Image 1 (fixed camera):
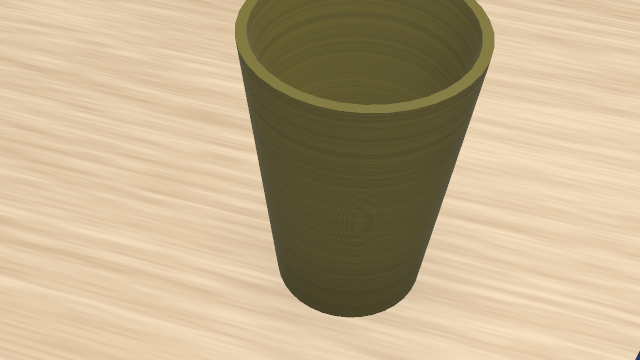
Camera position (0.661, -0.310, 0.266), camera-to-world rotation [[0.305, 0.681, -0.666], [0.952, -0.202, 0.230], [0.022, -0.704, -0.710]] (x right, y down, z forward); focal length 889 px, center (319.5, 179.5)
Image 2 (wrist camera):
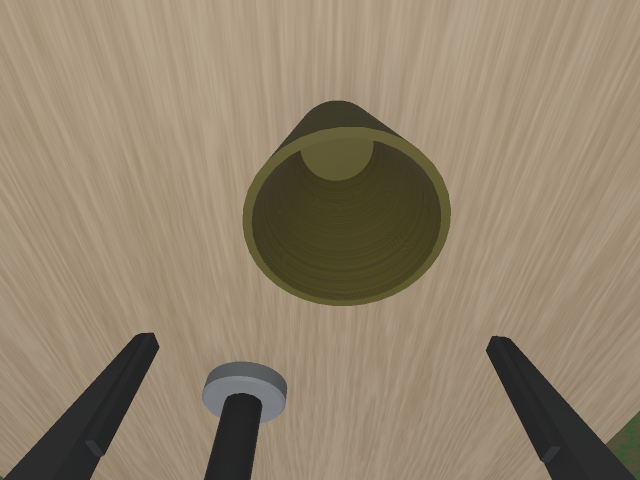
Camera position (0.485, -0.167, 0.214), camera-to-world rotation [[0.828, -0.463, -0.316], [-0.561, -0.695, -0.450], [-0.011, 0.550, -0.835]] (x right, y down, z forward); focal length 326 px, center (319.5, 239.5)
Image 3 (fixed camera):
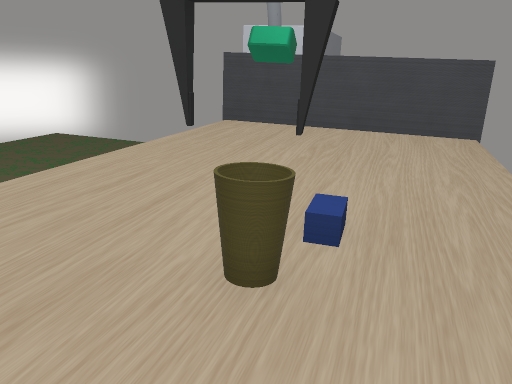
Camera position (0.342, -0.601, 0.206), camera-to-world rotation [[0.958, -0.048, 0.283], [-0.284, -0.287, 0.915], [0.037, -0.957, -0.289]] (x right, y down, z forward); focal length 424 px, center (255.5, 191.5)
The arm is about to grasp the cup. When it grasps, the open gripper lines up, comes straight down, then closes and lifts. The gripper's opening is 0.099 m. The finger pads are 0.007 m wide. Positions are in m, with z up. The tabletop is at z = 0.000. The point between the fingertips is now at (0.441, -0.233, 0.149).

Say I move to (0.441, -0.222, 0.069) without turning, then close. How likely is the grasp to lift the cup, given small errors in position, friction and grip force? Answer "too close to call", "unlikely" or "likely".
unlikely

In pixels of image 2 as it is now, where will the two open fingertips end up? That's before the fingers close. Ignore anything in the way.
(209, 195) and (411, 197)

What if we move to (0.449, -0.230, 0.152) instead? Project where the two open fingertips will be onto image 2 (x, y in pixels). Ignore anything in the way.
(167, 331) and (519, 334)

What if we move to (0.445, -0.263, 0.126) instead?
(249, 330) and (498, 332)
